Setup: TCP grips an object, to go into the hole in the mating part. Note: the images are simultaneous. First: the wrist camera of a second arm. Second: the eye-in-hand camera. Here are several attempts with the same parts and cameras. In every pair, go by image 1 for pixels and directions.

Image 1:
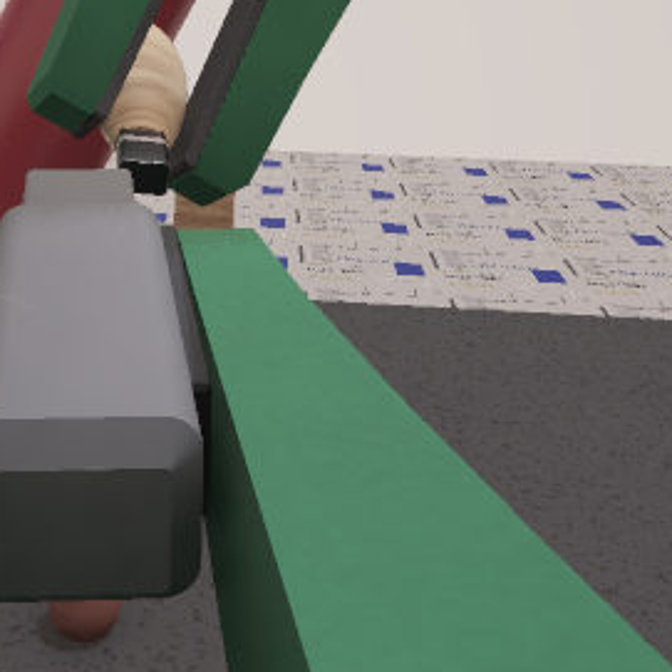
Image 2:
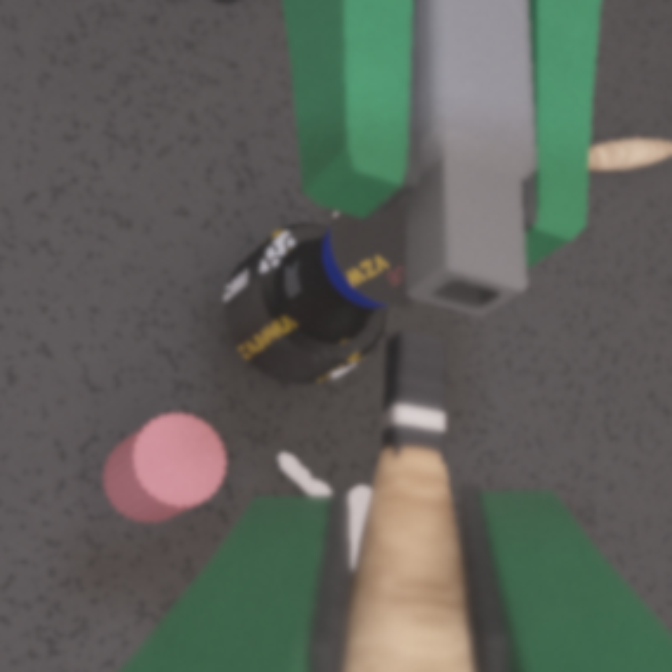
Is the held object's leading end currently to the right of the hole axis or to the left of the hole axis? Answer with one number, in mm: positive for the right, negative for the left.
5.8
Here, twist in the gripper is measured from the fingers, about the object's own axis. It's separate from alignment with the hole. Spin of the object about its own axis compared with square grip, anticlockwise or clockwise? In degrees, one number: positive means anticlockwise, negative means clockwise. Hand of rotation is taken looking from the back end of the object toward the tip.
-26
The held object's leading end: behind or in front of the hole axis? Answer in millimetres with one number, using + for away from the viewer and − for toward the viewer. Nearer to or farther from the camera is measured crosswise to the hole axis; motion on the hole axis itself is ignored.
-0.1
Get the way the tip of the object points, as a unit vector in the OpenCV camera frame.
[0.01, 0.26, -0.96]

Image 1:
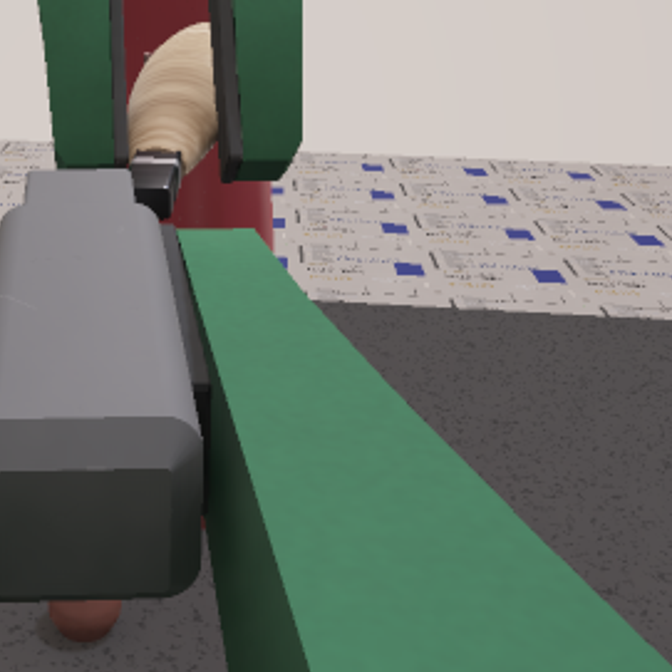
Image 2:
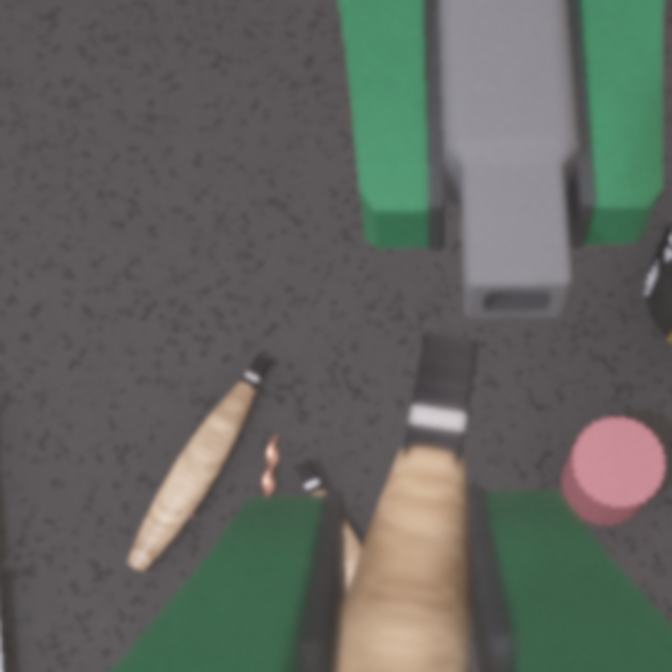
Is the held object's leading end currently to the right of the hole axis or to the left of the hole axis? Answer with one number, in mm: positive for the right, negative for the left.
5.6
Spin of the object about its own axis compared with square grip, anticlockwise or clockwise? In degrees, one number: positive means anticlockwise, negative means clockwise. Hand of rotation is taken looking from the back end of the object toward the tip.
0
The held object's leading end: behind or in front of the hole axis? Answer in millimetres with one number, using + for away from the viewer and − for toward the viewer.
1.3
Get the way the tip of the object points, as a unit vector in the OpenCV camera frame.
[-0.14, 0.27, -0.95]

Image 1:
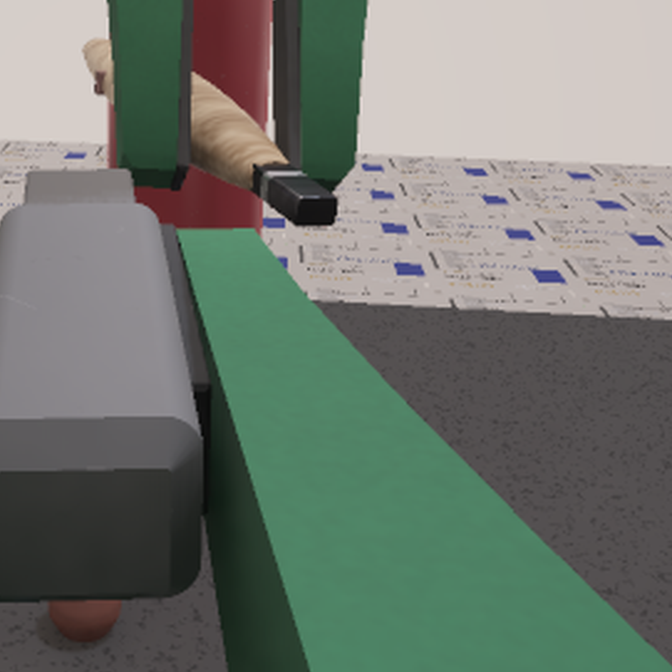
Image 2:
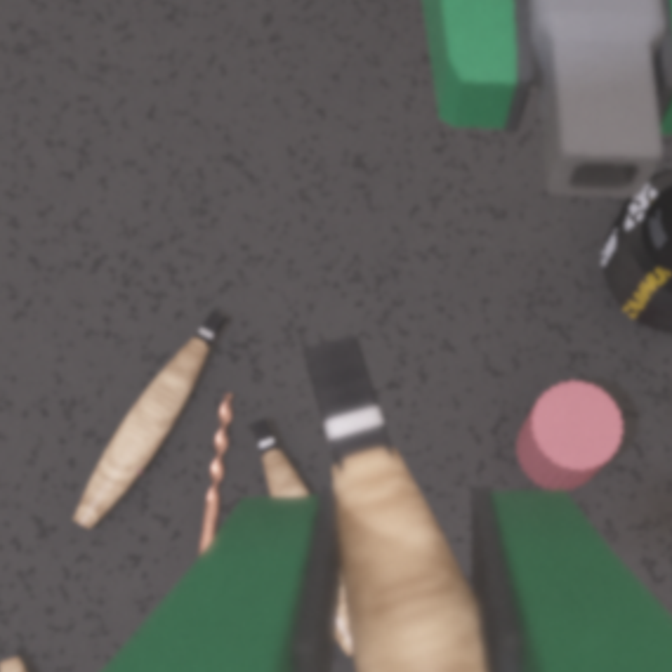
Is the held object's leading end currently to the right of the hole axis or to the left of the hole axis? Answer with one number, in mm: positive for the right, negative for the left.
20.5
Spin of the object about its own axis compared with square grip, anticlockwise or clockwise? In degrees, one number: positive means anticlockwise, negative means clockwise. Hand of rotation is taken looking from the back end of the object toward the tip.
0
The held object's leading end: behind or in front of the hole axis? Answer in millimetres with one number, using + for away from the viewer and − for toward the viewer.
12.6
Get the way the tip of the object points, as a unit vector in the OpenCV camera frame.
[0.31, 0.27, -0.91]

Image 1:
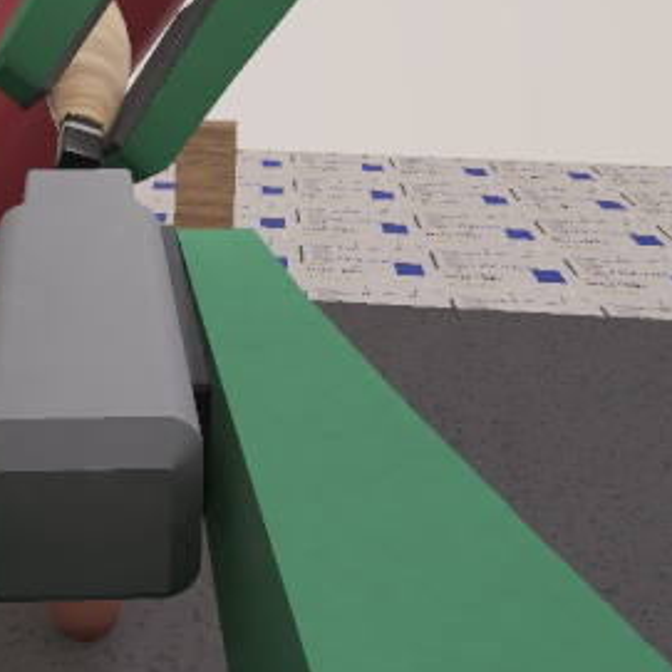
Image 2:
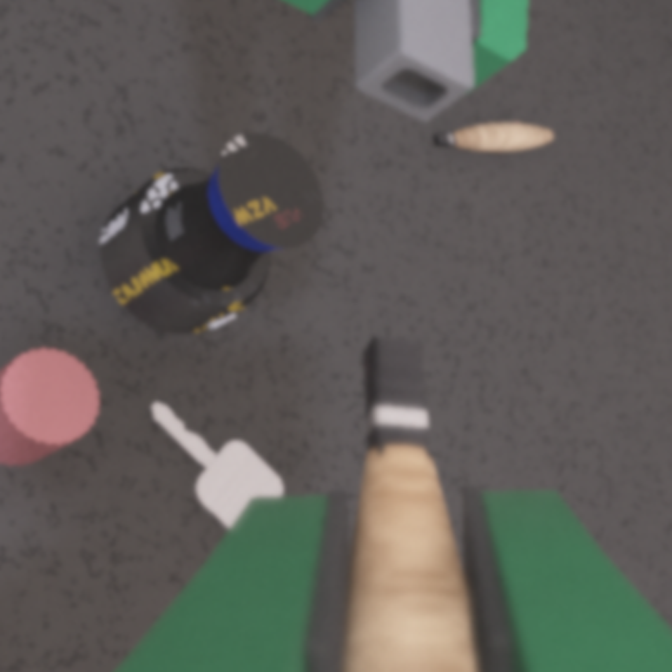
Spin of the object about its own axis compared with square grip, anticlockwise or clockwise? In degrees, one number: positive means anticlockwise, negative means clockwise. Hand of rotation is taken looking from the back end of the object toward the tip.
-20
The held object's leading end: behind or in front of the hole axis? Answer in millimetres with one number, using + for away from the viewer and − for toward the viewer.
4.2
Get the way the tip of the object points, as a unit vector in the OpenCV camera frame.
[0.01, 0.36, -0.93]

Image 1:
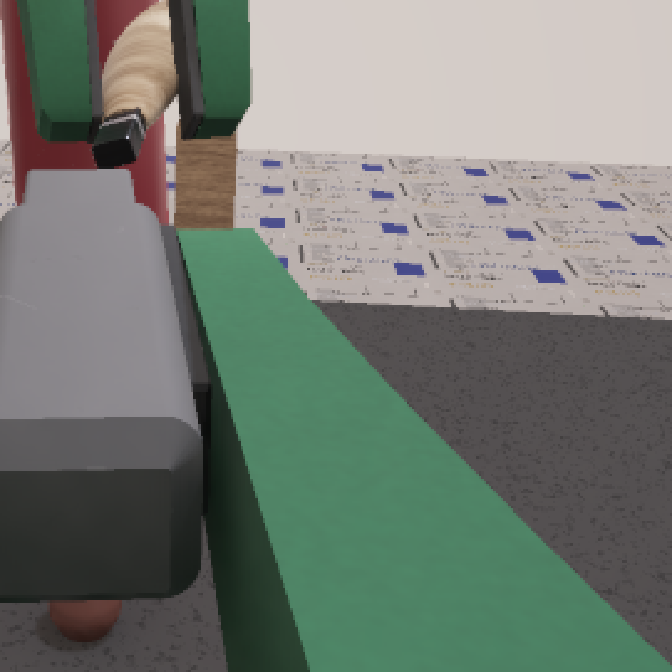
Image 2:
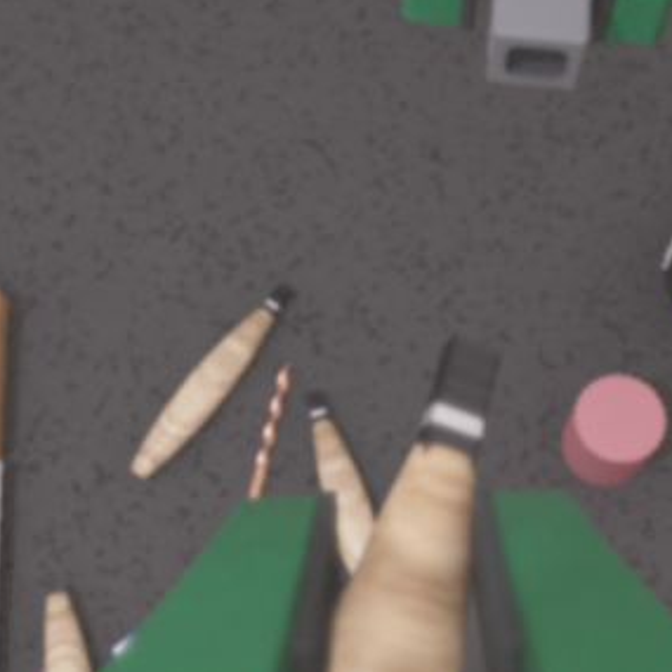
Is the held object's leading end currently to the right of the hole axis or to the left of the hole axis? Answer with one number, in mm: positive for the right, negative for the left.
3.6
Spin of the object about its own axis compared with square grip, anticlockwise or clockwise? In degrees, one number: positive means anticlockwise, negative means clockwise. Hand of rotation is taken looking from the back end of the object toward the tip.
-19
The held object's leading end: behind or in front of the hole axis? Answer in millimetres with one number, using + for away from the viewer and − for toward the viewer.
4.1
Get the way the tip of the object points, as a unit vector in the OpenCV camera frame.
[-0.12, 0.31, -0.94]
